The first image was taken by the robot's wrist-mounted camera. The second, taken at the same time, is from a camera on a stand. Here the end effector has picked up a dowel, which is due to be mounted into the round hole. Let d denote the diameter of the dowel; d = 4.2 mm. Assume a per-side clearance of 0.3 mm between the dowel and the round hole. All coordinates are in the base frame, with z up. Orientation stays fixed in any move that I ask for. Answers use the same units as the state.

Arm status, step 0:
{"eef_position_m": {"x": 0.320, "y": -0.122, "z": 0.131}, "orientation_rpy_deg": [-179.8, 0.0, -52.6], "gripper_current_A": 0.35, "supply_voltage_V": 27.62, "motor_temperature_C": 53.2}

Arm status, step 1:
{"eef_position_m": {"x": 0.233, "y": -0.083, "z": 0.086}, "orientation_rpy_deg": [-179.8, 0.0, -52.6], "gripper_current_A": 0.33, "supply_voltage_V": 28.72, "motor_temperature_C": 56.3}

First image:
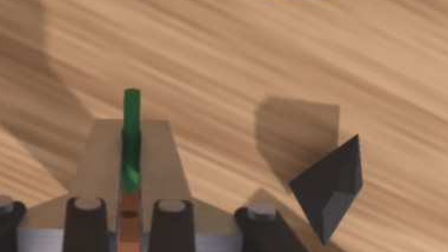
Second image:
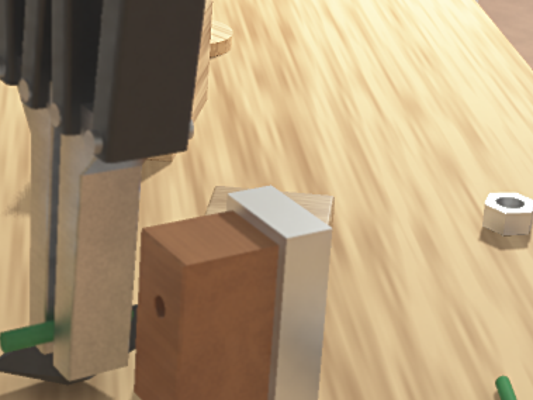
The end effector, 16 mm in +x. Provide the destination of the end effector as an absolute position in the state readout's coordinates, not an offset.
{"x": 0.249, "y": -0.083, "z": 0.086}
